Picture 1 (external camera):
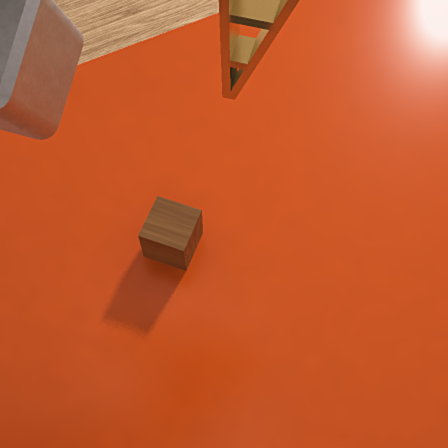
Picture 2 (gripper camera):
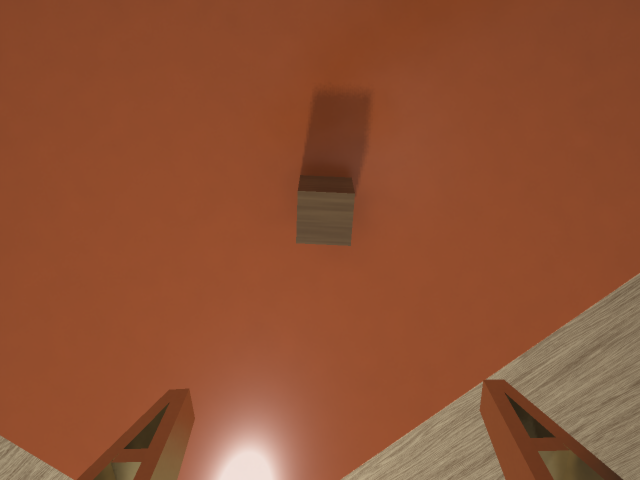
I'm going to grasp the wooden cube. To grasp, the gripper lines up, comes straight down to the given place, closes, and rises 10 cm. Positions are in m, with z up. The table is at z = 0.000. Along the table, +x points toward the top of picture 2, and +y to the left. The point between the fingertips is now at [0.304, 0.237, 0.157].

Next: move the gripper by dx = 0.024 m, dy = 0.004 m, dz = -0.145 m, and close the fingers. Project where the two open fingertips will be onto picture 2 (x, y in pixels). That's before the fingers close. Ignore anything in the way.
[251, 159] and [390, 153]

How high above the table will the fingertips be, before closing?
0.012 m

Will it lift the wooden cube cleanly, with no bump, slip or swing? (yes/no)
no
